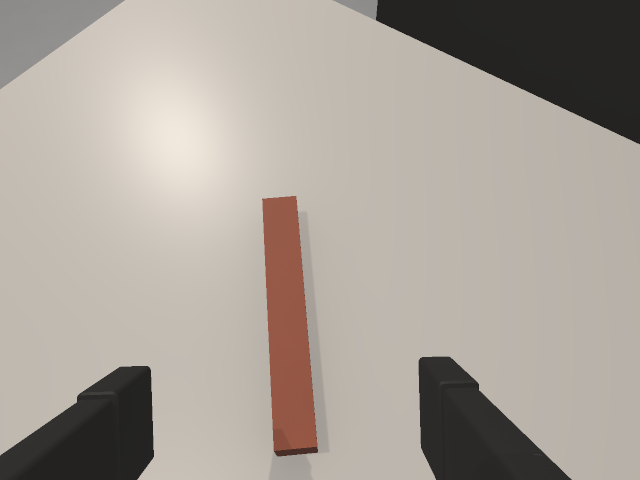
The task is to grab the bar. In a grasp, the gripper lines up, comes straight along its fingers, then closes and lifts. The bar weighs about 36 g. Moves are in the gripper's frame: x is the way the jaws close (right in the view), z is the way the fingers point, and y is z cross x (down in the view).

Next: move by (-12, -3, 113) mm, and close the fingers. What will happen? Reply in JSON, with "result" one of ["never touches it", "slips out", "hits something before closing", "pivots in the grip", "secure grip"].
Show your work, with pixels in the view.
Open fingertips: (199, 328) and (348, 324)
Their height above the table: 11 mm
Way in: clear.
The fingers overlap it by 14 mm from their tips.
Width at the pads: 18 mm
Once gripped, the pads press on it head-on.
Weight: about 36 g
Center of mass: (287, 314)
The pads can hold that.
Answer: {"result": "secure grip"}
